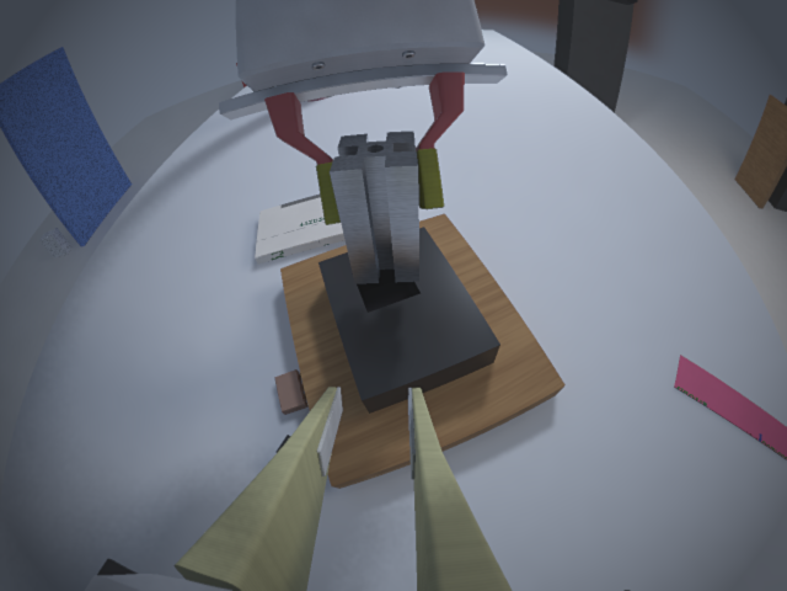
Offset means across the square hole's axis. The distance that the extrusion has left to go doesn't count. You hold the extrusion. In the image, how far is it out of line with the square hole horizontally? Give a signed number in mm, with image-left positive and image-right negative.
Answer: -4 mm
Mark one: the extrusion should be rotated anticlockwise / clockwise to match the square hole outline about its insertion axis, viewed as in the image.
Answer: anticlockwise
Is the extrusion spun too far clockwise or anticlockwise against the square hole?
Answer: clockwise
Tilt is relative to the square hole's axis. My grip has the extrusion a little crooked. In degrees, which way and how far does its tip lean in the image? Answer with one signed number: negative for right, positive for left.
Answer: 2°
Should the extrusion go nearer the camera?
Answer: No
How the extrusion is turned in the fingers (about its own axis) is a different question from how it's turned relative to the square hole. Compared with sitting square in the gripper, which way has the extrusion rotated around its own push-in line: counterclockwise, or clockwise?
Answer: It has rotated clockwise, by 9 degrees.
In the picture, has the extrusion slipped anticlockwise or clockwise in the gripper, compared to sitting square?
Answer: clockwise
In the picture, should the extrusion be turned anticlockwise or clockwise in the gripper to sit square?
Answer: anticlockwise
